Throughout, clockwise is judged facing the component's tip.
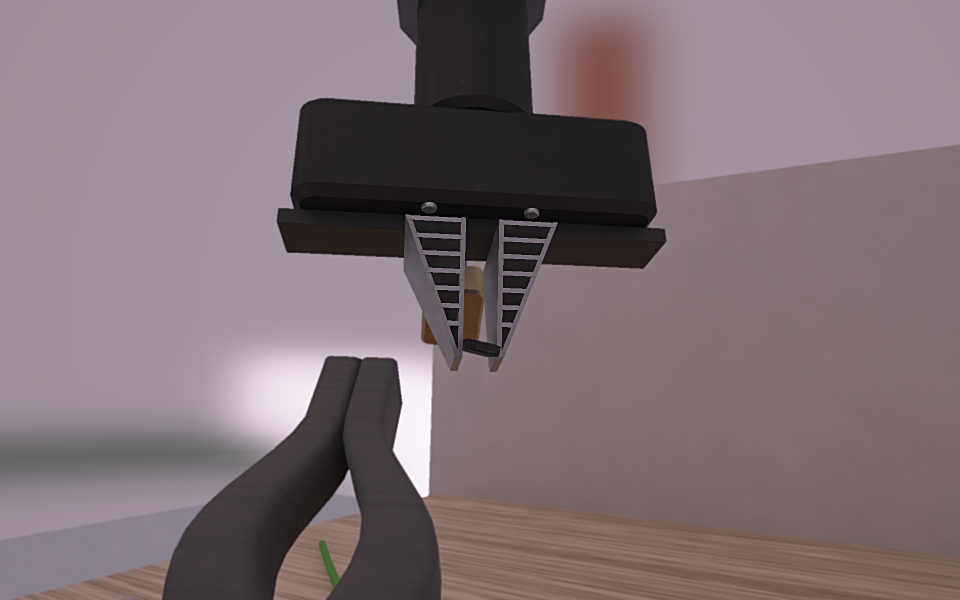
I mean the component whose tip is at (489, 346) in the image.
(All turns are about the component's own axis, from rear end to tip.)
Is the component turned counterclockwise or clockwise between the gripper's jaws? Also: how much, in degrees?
12 deg clockwise
